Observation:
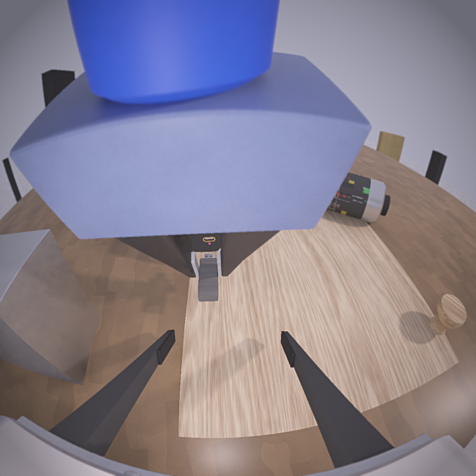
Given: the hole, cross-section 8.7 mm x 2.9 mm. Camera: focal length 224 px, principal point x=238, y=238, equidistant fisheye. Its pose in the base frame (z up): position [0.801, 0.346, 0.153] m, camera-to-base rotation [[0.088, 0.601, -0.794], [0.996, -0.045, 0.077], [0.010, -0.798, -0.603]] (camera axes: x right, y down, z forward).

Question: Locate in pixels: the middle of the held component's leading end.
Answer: x=209, y=254

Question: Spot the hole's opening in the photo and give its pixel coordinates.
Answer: x=209, y=239

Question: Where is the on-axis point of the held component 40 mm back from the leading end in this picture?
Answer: x=208, y=293

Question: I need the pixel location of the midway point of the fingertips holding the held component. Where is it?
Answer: x=208, y=272

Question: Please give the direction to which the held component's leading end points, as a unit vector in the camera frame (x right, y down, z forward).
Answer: [-0.08, -0.60, 0.80]

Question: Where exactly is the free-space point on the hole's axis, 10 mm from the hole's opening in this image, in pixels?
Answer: x=208, y=246

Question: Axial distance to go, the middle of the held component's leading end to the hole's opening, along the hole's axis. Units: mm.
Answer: 15.4 mm

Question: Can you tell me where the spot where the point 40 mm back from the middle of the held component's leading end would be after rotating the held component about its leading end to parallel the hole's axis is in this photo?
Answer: x=208, y=293

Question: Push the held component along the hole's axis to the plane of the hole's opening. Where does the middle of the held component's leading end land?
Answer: x=209, y=242

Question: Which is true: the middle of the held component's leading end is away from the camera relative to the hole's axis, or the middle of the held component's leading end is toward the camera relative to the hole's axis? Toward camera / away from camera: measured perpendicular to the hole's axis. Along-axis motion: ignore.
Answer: Away

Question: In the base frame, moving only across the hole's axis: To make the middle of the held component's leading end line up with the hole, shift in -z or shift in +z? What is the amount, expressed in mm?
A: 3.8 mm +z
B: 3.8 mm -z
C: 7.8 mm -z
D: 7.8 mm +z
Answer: A

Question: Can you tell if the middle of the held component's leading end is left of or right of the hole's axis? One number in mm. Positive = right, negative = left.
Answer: +0.2

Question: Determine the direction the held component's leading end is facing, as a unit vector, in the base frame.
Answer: [-1.00, 0.01, -0.01]

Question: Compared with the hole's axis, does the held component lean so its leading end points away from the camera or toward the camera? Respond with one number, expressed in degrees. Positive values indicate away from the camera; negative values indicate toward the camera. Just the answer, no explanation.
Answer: 0

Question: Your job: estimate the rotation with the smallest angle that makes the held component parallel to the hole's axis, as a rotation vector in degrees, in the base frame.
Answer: [0, 0, 0]

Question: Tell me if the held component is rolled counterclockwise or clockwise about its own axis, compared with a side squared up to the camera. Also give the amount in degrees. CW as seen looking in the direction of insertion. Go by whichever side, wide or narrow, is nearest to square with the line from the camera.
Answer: Can't tell exactly from this view: probably between 19° clockwise and 12° counterclockwise. A closer look or another angle would help.

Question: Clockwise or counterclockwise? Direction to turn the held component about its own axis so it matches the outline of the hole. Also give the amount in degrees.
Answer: Can't tell exactly from this view: somewhere between 4° clockwise and 26° counterclockwise. I'd look again from closer, or from another side.
